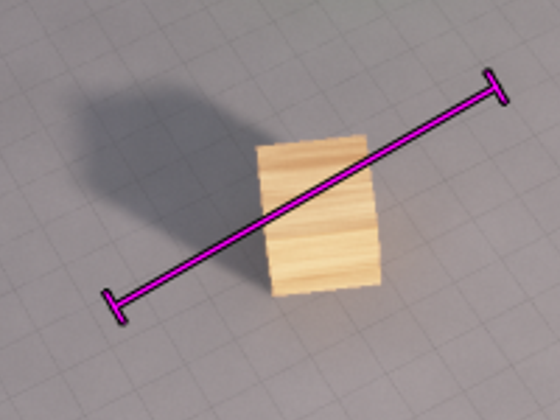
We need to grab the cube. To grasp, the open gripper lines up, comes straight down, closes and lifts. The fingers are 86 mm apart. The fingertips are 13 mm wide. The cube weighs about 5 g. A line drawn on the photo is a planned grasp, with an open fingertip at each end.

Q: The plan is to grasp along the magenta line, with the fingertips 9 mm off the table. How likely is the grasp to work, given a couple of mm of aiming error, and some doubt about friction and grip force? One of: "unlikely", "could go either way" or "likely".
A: likely
